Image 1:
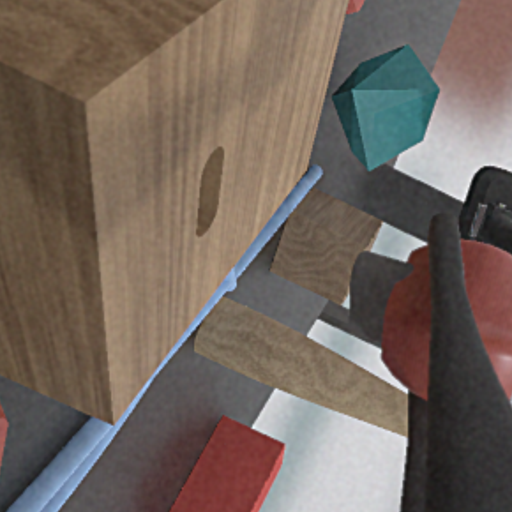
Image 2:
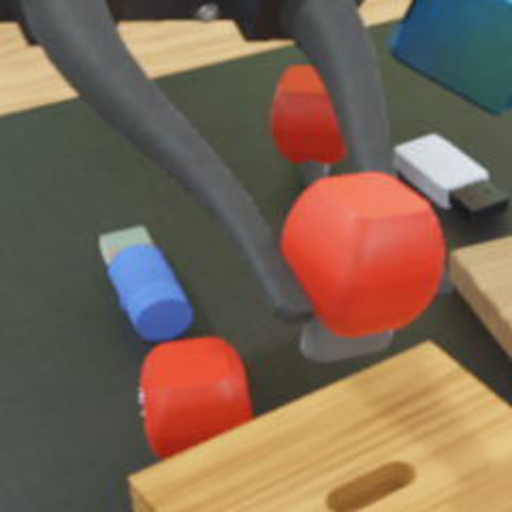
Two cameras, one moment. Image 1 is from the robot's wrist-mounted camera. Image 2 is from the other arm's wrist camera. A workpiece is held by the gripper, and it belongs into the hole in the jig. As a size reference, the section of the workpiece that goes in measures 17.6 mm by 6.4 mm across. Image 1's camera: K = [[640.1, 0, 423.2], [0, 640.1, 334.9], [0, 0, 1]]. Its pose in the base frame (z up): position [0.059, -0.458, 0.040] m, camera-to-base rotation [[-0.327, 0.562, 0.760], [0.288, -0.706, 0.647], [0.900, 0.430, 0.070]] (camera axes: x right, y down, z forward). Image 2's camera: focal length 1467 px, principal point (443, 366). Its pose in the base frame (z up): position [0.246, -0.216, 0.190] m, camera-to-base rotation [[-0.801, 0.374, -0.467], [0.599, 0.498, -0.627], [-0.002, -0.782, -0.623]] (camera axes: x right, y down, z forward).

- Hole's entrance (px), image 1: (210, 194)
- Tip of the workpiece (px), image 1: (356, 293)
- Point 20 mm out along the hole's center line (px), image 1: (319, 246)
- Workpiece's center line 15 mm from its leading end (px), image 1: (442, 319)
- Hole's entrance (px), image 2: (371, 487)
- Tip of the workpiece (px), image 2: (345, 347)
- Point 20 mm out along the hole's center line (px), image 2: (367, 403)
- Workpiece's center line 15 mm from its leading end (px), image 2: (359, 270)
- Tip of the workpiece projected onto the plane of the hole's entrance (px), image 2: (352, 471)
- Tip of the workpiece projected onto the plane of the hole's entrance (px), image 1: (192, 215)

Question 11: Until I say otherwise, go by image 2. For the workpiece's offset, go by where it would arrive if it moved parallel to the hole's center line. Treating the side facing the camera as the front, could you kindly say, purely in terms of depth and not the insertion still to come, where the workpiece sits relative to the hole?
Behind it

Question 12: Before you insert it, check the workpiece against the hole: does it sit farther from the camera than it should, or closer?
Farther

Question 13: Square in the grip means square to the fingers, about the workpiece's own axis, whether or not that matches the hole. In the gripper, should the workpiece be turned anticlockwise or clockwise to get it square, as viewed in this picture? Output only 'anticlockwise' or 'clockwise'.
clockwise

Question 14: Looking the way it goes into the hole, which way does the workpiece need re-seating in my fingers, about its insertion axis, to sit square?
Clockwise

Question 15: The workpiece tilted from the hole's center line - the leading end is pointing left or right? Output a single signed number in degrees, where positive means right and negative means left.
-11

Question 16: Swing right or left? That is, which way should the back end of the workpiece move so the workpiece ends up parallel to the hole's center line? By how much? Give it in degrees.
11 deg left

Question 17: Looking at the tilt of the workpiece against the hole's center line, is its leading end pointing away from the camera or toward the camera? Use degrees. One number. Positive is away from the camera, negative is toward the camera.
-7

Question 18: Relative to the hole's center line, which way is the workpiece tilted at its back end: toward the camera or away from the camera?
Away

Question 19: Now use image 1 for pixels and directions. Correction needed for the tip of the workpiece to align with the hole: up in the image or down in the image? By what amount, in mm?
4 mm up

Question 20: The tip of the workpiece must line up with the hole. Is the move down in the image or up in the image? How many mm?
4 mm up
